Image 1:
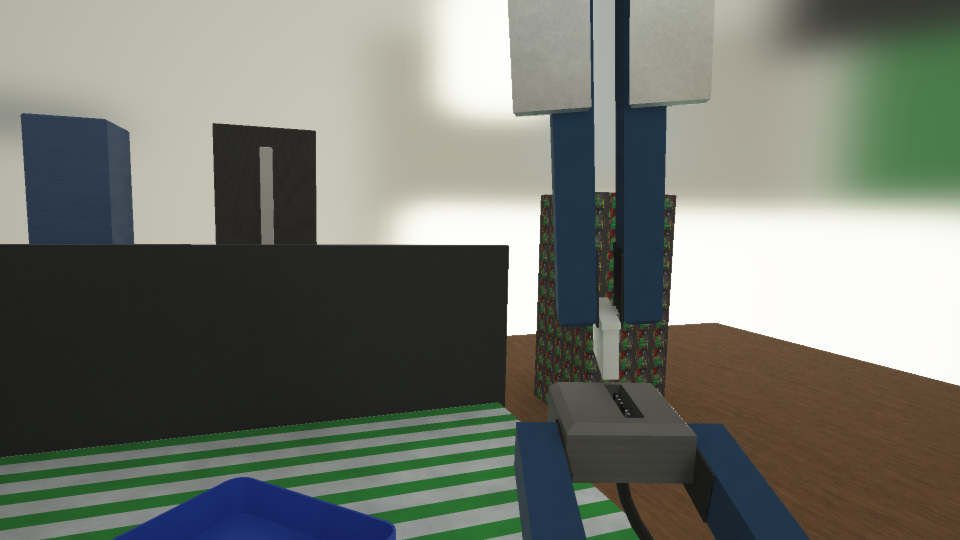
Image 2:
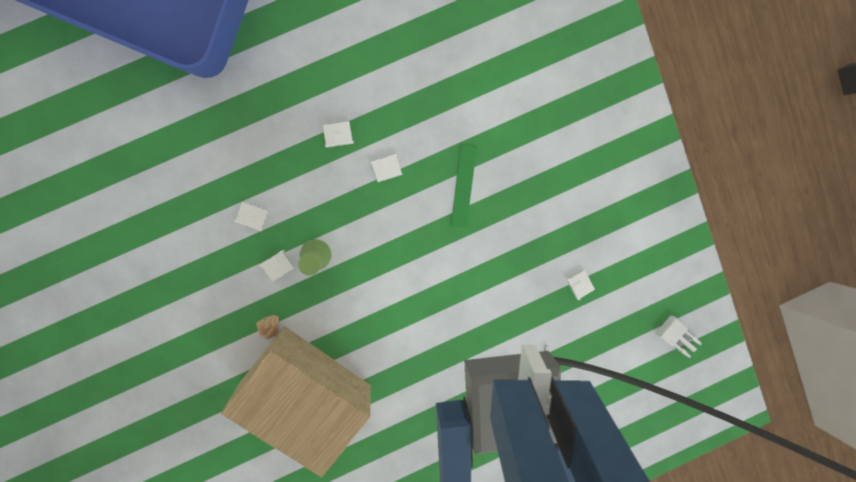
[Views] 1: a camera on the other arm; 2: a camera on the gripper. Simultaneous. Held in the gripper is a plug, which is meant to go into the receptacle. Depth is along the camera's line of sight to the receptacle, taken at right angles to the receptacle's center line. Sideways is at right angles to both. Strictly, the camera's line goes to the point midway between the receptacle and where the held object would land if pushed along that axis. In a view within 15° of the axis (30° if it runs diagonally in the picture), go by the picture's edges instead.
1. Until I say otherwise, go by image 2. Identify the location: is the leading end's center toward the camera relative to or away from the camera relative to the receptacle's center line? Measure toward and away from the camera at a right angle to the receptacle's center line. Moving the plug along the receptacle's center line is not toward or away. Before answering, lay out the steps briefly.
Image 2: leading end at (525, 372), receptacle at (524, 412)
Image 1: leading end at (605, 364), receptacle at (623, 399)
Let g be the gap along the axis, d the offset away from image 2's camera, and s the offset to the right in image 2
s ≈ 7.5 mm
In image 2 it looks -11.6 mm out along the axis: 0.6 g + 0.8 d - 0.03 s = -11.6
In image 1 it looks 10.6 mm out along the axis: 0.92 g - 0.28 d + 0.26 s = 10.6
Solving: g = 4.1 mm, d = -17.3 mm
Final answer: toward
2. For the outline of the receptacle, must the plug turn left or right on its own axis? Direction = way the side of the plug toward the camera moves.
left
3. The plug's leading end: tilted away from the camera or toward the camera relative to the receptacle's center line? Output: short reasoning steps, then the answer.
Leading end at (525, 372)
10 mm back along its center line: (532, 389)
If it were straight, that would be at (534, 386)
The difference has a component of 0.9 px away from the camera
At about 2.58 px/mm, that's 0.9 / 2.58 = 0.3 mm
Its rear end leans asin(0.3 / 10) = 2° that way, so its leading end points toward the camera
Final answer: toward
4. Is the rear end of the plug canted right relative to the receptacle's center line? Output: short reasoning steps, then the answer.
Leading end at (525, 372)
10 mm back along its center line: (532, 389)
If it were straight, that would be at (534, 386)
The difference has a component of 3.3 px left
At about 2.95 px/mm, that's 3.3 / 2.95 = 1.1 mm
Its rear end leans asin(1.1 / 10) = 6° that way, so its leading end points right
Final answer: no
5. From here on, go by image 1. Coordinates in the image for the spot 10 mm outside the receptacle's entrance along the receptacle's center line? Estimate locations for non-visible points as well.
(625, 367)
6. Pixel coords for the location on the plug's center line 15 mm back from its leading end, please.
(605, 321)
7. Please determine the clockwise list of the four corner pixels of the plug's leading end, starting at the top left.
(593, 350), (607, 349), (619, 380), (602, 380)
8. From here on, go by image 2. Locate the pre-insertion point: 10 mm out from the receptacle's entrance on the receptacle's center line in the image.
(533, 428)
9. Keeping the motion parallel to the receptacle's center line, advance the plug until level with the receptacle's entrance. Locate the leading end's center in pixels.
(522, 366)
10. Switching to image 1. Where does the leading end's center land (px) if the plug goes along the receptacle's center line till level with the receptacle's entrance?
(604, 376)
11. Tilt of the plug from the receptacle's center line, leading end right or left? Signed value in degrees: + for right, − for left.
3
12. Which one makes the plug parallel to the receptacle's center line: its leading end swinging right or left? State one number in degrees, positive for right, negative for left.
-3
